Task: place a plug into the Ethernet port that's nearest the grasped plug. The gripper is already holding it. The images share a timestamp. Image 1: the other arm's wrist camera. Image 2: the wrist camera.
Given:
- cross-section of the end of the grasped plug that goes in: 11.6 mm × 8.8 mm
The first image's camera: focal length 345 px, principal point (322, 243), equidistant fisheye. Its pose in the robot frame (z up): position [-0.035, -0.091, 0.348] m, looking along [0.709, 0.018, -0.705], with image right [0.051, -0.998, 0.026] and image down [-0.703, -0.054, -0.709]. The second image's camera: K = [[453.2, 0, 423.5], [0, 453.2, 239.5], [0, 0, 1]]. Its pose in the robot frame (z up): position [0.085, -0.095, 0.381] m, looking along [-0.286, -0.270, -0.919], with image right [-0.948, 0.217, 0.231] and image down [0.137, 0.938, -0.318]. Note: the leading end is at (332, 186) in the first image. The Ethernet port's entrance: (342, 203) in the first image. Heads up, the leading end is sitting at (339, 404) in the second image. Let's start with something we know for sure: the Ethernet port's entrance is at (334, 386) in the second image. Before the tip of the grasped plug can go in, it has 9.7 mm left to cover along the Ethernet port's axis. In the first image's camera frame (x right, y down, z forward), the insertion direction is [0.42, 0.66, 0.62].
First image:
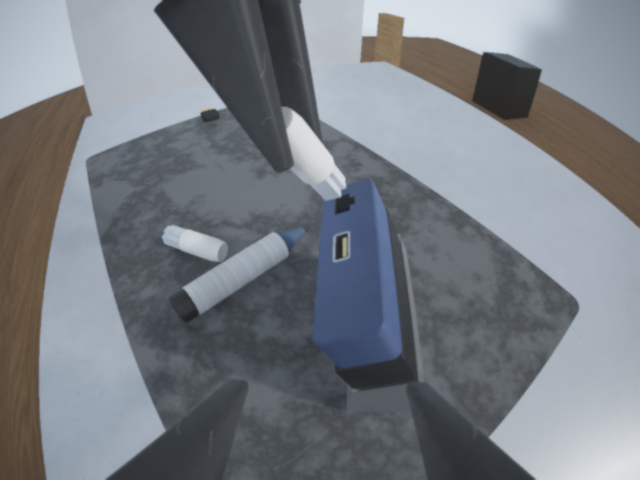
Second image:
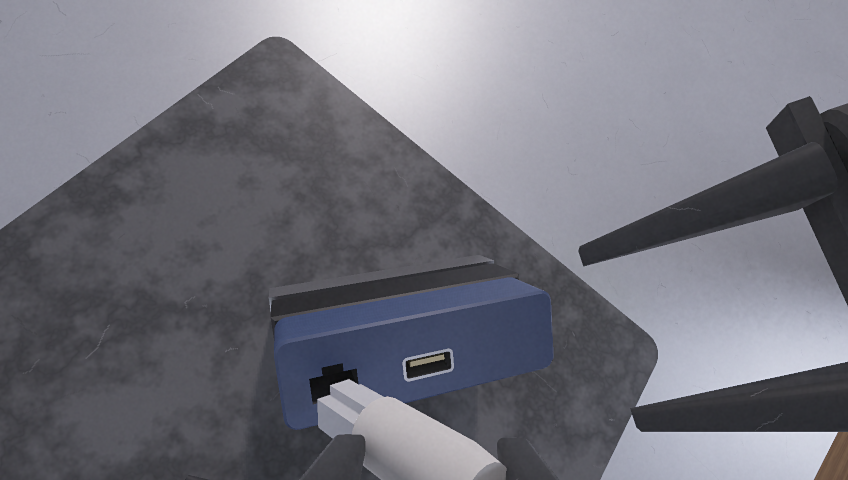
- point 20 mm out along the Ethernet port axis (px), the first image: (322, 166)
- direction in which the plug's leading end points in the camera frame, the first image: [0.41, 0.31, 0.85]
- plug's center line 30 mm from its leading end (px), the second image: (425, 461)
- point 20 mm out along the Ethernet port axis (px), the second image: (346, 427)
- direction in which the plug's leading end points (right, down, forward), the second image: [-0.66, -0.08, 0.74]
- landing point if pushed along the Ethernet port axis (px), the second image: (334, 386)
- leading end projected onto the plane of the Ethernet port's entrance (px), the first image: (342, 203)
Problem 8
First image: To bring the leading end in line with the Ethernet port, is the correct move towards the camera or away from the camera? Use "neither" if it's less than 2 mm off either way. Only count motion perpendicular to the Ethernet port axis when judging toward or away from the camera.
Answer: neither
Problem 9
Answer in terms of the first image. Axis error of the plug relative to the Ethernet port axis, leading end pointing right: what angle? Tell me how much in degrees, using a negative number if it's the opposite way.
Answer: +8
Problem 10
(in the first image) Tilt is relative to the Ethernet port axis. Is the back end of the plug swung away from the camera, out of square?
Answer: No
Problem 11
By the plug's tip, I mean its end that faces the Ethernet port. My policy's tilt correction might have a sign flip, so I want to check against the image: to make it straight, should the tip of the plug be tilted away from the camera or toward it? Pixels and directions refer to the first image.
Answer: The tip should be tilted toward the camera.
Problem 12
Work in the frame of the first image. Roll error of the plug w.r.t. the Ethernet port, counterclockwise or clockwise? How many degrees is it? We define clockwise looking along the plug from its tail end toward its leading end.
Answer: clockwise, 6 deg
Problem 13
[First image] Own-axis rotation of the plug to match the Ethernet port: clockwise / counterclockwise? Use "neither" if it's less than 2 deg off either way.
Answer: counterclockwise
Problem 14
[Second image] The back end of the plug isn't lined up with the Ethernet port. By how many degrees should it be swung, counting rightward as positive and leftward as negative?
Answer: -24°
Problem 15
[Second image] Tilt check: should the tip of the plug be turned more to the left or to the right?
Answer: right
